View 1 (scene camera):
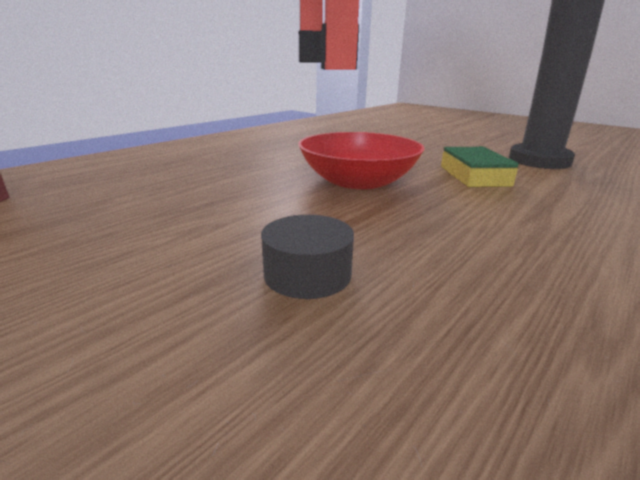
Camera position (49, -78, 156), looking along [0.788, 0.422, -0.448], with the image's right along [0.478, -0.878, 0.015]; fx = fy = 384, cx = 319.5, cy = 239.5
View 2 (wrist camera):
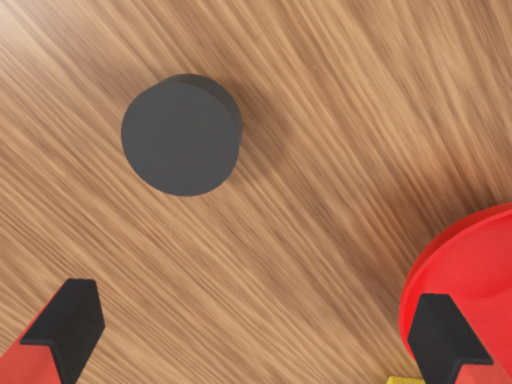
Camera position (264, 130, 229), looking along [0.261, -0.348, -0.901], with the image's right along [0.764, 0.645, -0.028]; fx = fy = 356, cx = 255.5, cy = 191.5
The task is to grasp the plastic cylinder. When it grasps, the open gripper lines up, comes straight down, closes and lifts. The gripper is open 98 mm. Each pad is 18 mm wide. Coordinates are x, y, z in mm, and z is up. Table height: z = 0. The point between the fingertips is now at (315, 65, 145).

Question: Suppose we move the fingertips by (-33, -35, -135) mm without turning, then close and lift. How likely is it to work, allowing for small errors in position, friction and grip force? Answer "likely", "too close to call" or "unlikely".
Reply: too close to call
